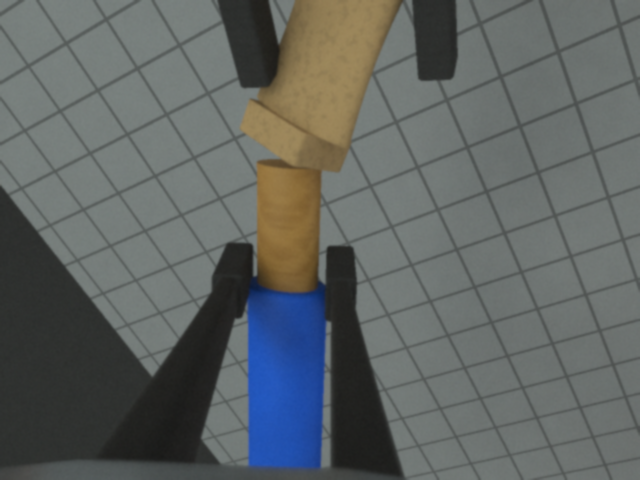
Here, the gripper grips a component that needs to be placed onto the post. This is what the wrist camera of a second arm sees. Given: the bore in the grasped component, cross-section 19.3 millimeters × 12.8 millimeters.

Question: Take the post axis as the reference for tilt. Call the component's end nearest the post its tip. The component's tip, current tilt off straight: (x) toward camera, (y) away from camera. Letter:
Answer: y
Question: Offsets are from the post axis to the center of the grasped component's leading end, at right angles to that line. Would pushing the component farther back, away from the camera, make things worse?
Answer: No
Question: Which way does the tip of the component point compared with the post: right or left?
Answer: Left
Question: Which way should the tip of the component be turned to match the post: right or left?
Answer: Right
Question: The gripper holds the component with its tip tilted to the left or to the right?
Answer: The tip is tilted to the left.
